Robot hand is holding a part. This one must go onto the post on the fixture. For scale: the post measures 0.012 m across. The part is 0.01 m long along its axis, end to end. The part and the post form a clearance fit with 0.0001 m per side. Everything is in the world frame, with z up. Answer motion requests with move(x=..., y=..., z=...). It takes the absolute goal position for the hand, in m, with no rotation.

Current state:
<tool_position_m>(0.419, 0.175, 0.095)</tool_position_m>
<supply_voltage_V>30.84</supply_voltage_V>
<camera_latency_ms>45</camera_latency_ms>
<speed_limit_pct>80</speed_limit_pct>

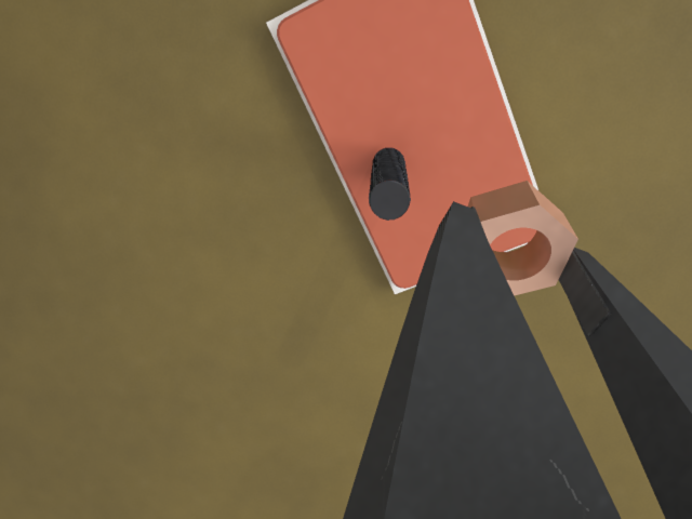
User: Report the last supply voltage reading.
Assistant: 30.84 V
